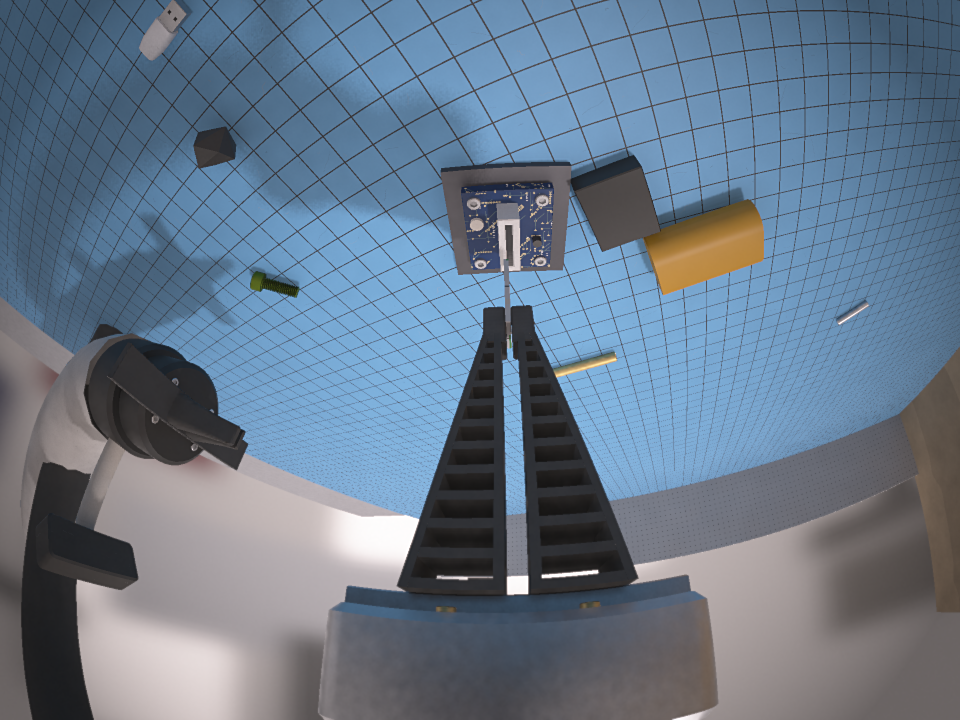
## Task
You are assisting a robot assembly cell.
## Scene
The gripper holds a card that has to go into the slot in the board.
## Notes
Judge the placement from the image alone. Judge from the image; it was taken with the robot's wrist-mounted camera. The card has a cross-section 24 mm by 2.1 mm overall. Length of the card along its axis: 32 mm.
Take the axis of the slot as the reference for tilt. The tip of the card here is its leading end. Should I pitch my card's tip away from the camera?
Yes.

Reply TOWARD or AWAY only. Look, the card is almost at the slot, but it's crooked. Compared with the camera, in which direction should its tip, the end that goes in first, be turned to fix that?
AWAY

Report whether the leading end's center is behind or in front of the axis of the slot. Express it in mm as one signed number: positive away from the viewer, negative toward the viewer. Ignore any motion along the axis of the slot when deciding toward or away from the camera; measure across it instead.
7.0

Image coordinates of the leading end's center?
(506, 274)

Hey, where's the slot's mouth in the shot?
(509, 246)

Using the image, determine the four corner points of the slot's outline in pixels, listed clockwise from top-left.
(505, 225), (512, 225), (513, 266), (507, 266)

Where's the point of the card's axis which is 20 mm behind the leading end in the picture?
(508, 311)

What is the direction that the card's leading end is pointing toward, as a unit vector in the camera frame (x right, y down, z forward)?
[0.01, -0.91, 0.41]

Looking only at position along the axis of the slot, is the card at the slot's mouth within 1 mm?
no

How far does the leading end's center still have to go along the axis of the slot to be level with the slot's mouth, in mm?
11.8 mm

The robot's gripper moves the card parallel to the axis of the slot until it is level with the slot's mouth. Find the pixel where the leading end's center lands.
(505, 258)
